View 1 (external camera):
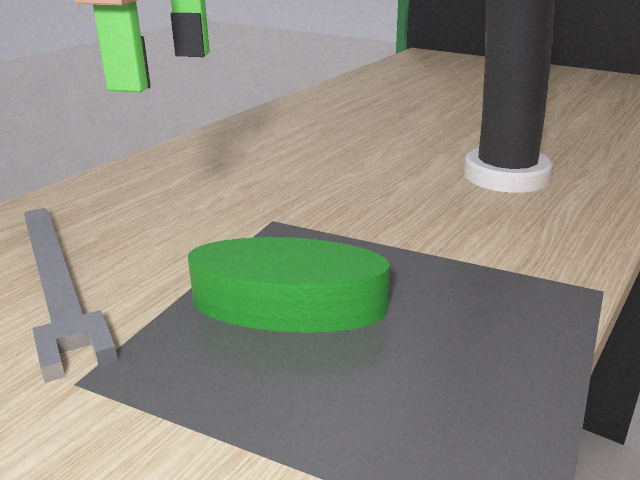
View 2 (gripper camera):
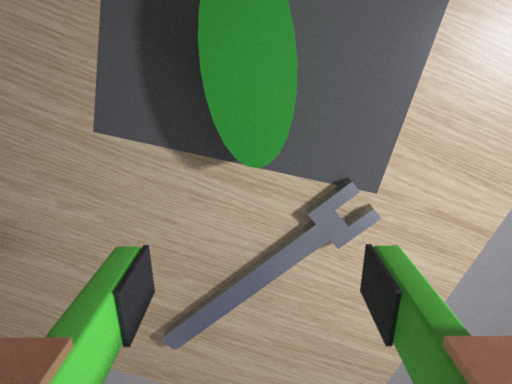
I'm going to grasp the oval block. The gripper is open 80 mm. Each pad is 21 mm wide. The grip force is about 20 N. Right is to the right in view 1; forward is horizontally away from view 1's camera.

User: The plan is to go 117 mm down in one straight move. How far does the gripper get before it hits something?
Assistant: All the way
